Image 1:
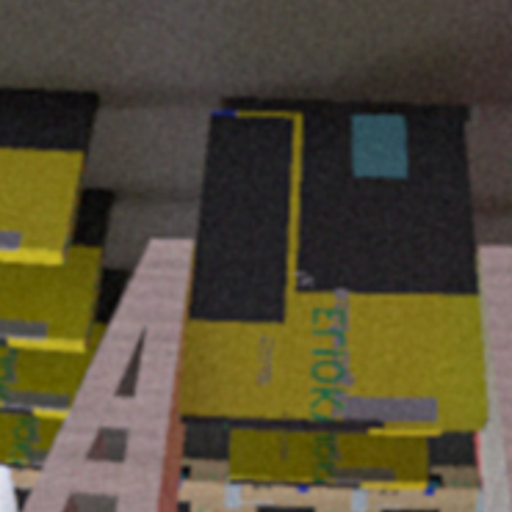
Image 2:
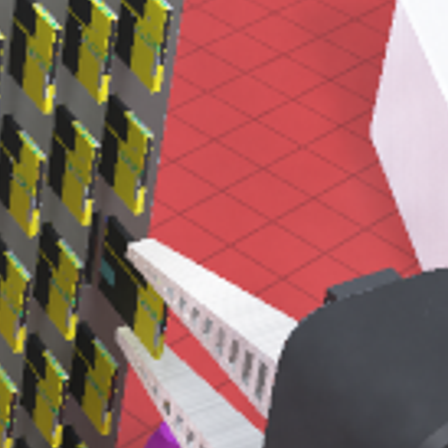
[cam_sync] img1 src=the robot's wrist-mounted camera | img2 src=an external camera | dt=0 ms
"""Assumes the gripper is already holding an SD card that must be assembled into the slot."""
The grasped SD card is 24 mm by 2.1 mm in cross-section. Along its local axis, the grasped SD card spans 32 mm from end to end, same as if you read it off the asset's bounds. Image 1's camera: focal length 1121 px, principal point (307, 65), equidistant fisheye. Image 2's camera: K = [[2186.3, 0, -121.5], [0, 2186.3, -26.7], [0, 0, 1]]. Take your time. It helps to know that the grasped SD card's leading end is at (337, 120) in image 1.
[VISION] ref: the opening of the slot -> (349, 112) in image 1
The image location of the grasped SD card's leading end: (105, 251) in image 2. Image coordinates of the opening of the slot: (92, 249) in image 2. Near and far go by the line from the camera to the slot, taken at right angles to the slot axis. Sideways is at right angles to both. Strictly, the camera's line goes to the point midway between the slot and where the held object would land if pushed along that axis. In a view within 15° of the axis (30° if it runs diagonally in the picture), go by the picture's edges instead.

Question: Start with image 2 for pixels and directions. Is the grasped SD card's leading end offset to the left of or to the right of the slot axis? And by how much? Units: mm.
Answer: Right, 2.5 mm
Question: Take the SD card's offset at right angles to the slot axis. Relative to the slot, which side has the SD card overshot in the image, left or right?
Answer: Right
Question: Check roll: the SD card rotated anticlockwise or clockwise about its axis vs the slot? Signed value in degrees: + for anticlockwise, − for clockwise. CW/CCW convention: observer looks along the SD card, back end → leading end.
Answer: 1
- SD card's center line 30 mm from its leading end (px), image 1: (333, 402)
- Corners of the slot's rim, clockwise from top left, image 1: (224, 99), (474, 108), (470, 125), (225, 116)
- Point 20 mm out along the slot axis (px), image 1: (349, 279)
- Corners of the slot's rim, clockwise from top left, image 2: (93, 213), (101, 212), (91, 285), (83, 287)
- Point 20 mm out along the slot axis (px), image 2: (128, 293)
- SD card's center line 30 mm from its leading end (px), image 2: (160, 318)
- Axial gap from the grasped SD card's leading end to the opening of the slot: 3.2 mm
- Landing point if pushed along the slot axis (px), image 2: (100, 244)
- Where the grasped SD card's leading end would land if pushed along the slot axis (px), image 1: (337, 96)
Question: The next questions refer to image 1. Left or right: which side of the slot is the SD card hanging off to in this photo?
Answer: left
